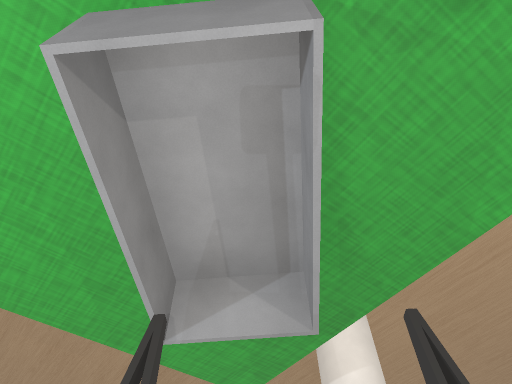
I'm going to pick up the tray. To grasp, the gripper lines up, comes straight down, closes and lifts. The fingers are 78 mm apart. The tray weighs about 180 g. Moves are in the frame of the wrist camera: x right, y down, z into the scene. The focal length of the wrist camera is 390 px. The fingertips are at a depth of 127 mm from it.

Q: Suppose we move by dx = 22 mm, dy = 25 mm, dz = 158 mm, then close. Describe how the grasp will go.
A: It's held firmly, and lifts cleanly.
